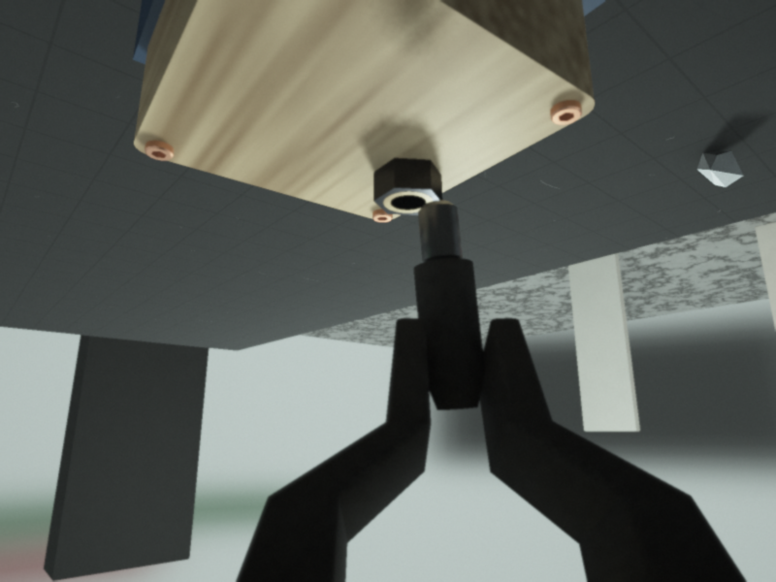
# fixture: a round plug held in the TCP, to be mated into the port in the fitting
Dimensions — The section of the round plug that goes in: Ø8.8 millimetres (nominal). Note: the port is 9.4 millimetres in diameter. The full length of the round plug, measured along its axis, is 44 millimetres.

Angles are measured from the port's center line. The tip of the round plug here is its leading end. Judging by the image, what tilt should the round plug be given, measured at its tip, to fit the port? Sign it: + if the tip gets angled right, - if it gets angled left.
4°
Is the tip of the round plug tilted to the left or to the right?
The tip is tilted to the left.
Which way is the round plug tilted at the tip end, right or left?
Left
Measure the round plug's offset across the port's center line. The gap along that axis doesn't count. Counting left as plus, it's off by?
-6.8 mm
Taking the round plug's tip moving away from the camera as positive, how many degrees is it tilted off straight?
-4°
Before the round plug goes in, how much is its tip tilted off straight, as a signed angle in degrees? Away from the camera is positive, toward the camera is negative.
-4°
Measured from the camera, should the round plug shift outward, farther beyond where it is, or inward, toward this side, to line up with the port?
Outward
